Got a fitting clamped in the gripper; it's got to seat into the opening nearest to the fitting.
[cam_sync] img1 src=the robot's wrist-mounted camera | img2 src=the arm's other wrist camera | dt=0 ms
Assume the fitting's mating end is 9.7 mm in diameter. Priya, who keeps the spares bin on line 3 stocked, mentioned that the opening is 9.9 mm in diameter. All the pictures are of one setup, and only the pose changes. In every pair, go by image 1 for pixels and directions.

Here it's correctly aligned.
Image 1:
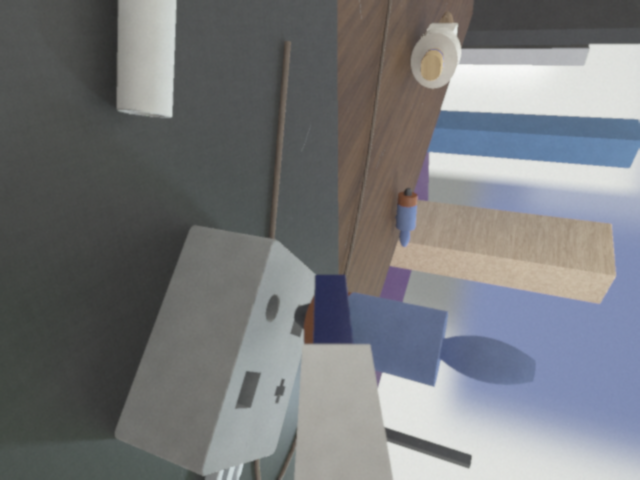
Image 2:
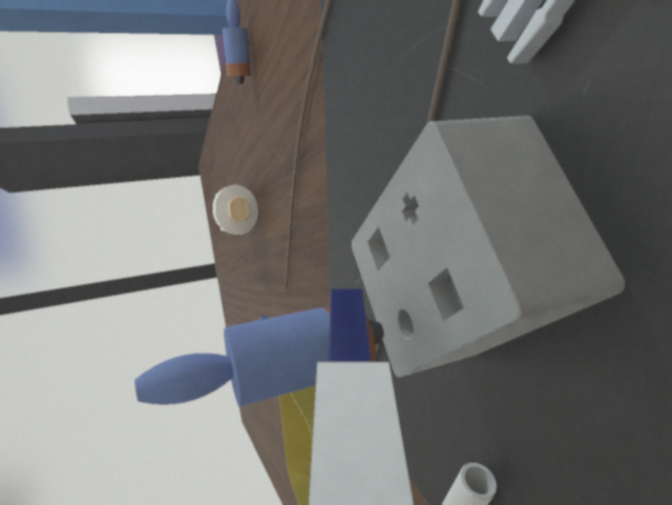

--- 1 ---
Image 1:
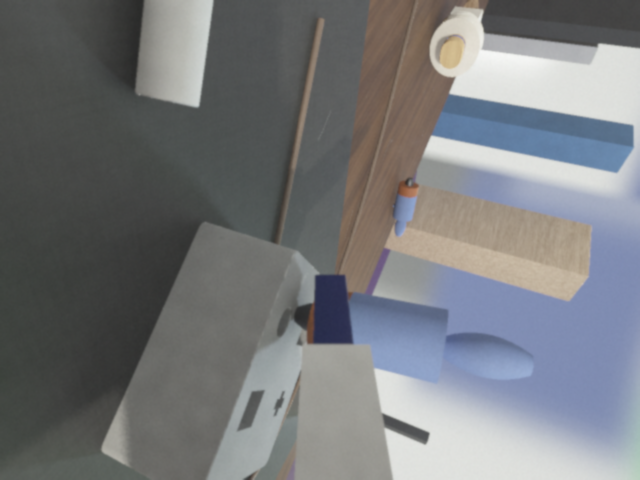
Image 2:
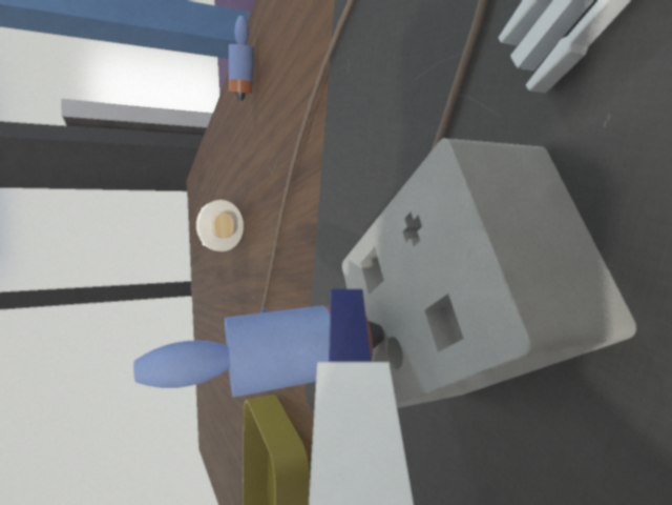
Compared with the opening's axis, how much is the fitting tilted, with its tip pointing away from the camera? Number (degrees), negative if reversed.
0
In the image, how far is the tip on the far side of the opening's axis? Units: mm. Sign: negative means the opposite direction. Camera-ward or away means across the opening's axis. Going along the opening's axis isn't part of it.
8.0
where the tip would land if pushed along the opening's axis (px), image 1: (295, 313)
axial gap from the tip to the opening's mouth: 0.5 mm

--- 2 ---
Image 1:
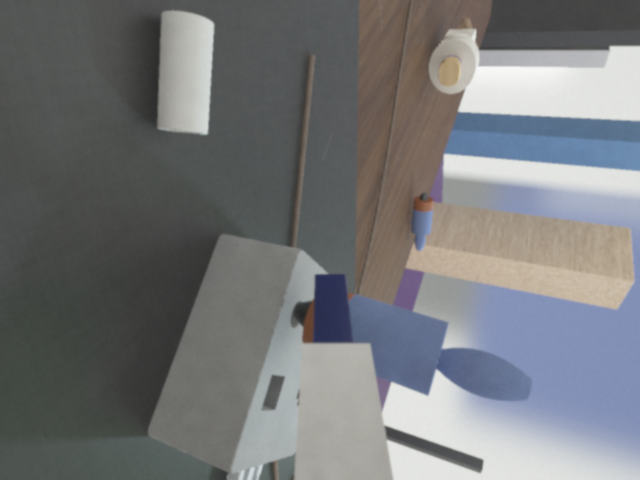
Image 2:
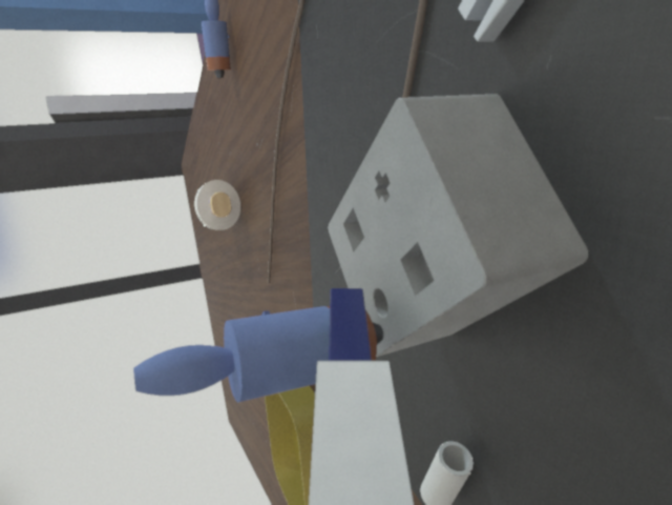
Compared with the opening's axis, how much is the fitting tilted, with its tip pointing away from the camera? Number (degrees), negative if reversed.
-3
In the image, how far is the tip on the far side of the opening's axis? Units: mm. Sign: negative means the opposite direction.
-9.6
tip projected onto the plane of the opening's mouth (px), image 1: (287, 307)
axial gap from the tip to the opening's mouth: 3.8 mm

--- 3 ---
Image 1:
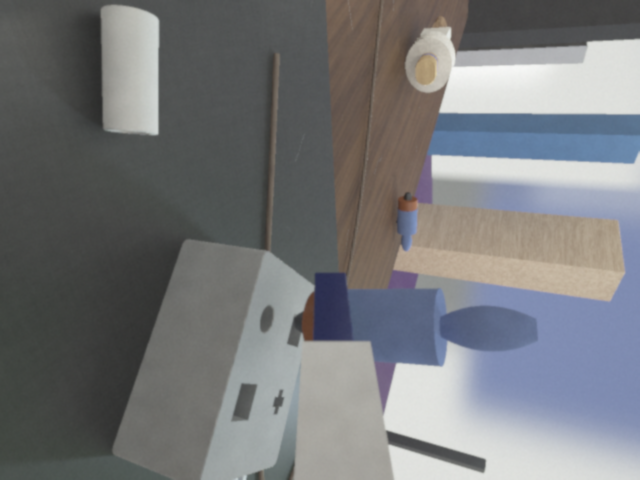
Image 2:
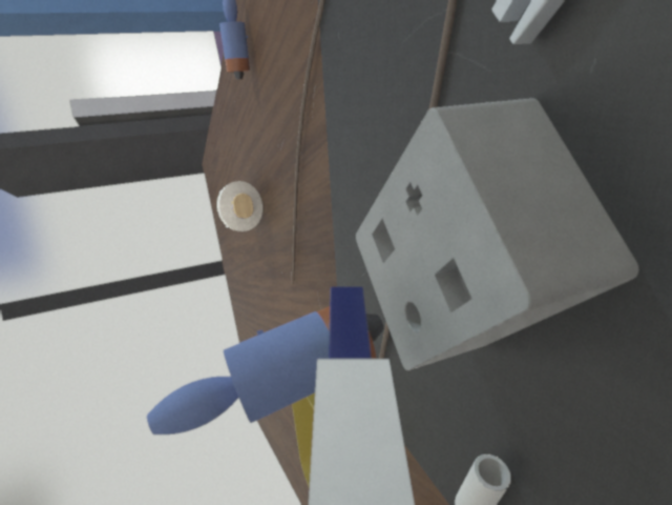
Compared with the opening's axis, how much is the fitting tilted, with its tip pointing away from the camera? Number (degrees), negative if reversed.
6
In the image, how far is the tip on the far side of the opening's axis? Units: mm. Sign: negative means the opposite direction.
1.5
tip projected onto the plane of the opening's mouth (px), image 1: (269, 316)
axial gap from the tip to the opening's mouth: 11.3 mm

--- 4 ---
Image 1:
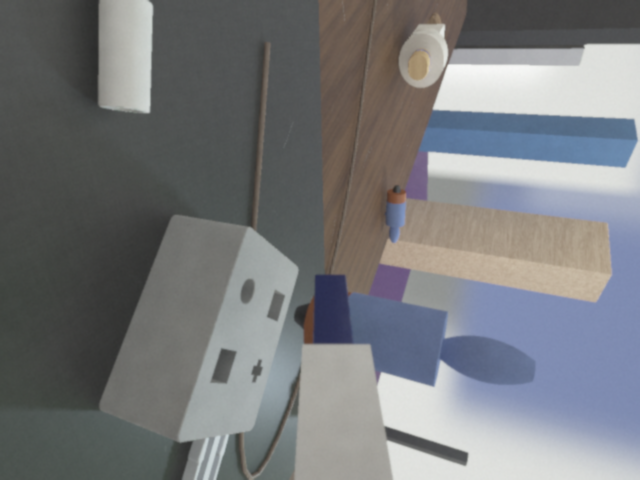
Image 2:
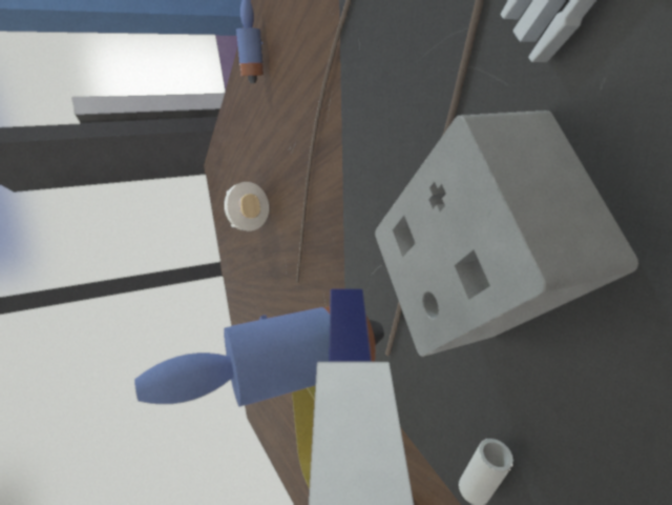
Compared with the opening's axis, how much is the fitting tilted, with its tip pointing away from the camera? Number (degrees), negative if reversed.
0
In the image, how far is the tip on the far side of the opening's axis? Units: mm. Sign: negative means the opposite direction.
-5.7
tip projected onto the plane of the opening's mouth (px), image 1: (238, 299)
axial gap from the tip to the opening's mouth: 24.2 mm
